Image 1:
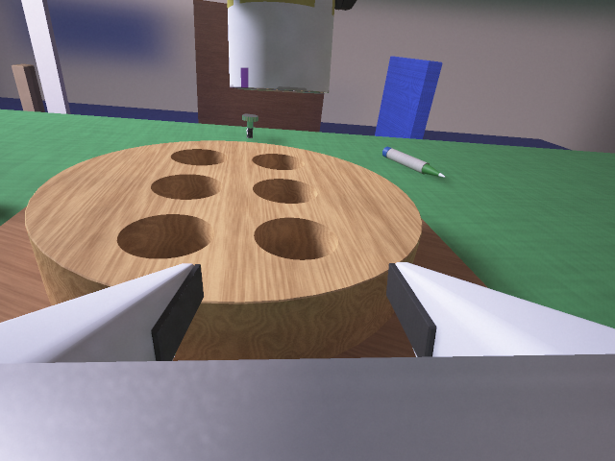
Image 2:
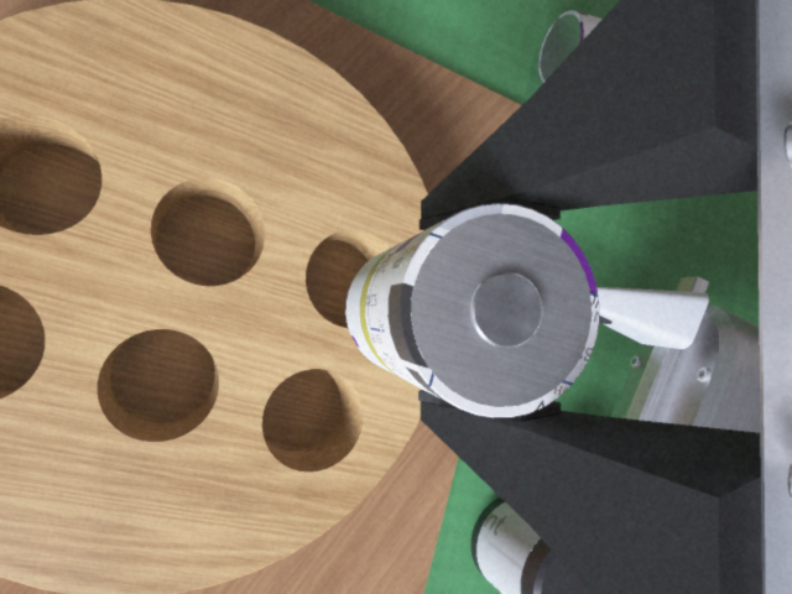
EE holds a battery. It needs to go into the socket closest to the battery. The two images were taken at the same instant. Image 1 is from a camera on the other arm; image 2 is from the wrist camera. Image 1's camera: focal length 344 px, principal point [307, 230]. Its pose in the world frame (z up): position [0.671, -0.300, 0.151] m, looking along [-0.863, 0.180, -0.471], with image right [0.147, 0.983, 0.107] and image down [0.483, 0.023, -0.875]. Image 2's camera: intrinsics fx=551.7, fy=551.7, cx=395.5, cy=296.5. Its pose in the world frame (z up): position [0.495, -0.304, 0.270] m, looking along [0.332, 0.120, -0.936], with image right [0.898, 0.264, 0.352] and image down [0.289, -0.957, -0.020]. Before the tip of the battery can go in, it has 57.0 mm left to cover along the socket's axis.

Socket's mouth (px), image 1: [296, 236]
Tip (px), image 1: [279, 91]
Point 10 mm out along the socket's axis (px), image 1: [298, 215]
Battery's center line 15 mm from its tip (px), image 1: [280, 40]
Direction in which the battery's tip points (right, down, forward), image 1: [-0.05, 0.93, 0.36]
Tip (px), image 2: [408, 309]
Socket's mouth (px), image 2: [354, 279]
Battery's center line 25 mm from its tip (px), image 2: [436, 309]
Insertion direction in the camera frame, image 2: [-0.35, 0.02, 0.94]
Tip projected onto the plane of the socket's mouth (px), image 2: [349, 309]
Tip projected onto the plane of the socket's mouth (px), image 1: [270, 237]
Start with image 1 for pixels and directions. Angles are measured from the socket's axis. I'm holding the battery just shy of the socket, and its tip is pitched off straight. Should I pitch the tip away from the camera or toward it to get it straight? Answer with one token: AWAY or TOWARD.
AWAY
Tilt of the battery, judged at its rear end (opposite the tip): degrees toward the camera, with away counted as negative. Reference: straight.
-7°
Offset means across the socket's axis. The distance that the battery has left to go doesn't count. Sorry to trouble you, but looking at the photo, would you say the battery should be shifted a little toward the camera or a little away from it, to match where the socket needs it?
away
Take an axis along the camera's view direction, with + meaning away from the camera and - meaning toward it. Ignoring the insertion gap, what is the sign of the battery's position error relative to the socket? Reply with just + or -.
-
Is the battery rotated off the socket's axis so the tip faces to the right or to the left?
Right
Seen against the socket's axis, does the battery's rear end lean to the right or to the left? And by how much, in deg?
3 degrees left
